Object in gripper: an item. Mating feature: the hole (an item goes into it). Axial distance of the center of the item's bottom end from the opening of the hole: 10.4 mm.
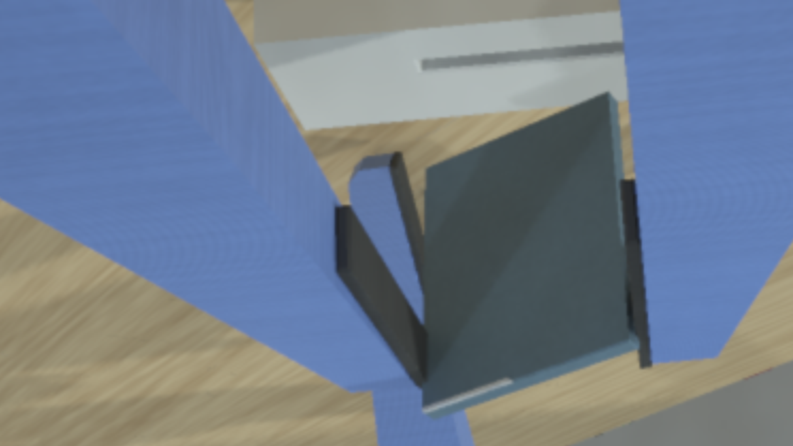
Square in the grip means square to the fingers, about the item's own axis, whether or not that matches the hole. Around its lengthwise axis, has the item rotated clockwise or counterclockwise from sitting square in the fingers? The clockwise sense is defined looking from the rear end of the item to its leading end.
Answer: Counterclockwise
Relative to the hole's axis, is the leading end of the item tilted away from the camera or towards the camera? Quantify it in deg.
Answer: 14 deg away
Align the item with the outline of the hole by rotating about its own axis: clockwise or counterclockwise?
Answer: Clockwise
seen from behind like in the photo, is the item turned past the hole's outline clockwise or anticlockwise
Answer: anticlockwise
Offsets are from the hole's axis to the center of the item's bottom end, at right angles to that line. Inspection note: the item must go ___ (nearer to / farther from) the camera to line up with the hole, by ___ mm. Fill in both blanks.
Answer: Farther from, 1 mm
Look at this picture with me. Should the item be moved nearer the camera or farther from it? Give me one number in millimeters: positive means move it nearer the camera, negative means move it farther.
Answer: -1 mm
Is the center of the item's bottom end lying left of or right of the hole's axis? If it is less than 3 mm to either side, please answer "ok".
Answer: ok
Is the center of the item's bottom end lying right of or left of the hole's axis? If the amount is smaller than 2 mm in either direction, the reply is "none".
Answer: none
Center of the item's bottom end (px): (519, 134)
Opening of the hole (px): (526, 57)
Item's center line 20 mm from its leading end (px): (524, 282)
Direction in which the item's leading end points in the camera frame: [-0.09, -0.83, 0.55]
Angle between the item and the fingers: 76 deg
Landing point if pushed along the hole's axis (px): (513, 52)
